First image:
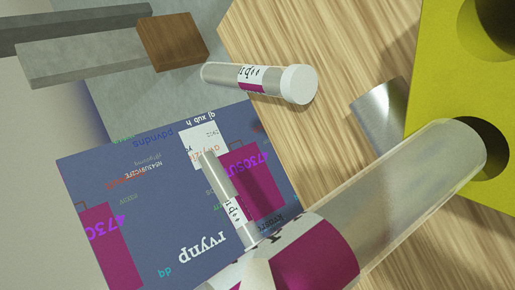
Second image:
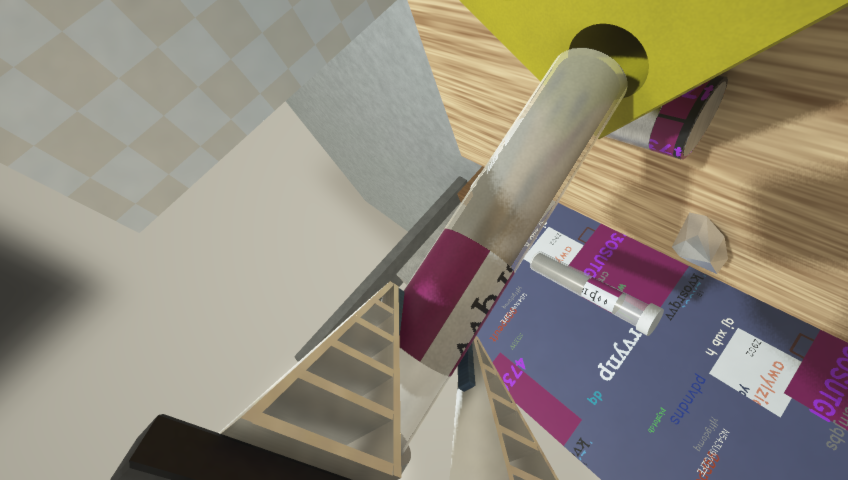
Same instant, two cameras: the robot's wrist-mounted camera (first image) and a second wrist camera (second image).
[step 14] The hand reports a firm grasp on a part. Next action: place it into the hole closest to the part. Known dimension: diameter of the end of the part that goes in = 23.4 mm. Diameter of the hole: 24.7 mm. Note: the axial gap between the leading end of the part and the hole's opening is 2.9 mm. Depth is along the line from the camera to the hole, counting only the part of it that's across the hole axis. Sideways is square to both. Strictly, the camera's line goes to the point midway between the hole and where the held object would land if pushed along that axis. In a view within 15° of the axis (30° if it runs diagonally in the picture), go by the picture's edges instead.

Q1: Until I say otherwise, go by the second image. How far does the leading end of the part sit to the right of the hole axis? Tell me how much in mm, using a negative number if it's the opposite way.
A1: -1.1
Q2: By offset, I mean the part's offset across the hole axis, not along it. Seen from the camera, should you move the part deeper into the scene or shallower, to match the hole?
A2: Shallower
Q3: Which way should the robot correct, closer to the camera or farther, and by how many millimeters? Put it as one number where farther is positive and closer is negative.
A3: -4.2 mm
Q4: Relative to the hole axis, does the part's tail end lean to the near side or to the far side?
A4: far side
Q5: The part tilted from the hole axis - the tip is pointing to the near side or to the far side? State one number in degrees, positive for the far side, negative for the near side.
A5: -4
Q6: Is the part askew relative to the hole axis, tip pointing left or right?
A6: left
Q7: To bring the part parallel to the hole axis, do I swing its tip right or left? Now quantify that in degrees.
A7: right, 8 deg
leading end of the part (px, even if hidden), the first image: [452, 146]
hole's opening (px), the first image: [468, 149]
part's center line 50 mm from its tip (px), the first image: [360, 220]
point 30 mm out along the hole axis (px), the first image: [425, 181]
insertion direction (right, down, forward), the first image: [0.78, -0.32, 0.54]
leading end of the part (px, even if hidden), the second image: [589, 77]
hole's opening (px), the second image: [605, 64]
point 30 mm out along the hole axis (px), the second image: [545, 132]
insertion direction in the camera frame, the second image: [0.66, -0.73, 0.18]
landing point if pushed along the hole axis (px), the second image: [594, 70]
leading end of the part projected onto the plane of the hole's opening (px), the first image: [456, 144]
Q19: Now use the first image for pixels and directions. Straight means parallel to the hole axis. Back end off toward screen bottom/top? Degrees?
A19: Toward screen bottom, 2°
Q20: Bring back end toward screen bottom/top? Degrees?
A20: Toward screen top, 2°
